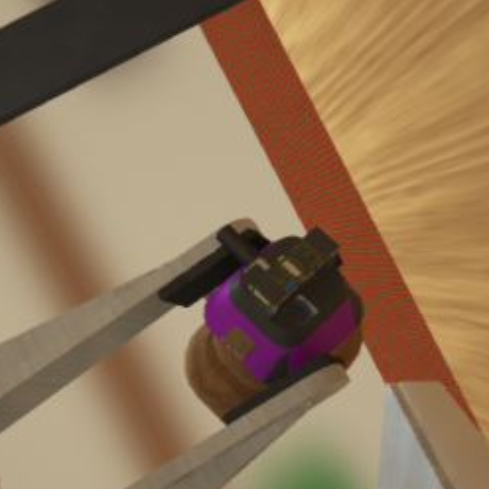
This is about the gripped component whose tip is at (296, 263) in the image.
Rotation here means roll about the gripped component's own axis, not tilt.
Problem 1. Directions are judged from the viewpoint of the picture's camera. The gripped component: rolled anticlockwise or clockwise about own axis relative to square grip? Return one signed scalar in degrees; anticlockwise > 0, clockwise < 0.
16.7
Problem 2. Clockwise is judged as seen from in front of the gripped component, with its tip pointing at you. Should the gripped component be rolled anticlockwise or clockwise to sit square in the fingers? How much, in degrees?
clockwise, 16.7°
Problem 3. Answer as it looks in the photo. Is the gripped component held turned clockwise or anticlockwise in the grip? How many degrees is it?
anticlockwise, 16.7°
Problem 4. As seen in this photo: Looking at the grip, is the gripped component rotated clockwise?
no
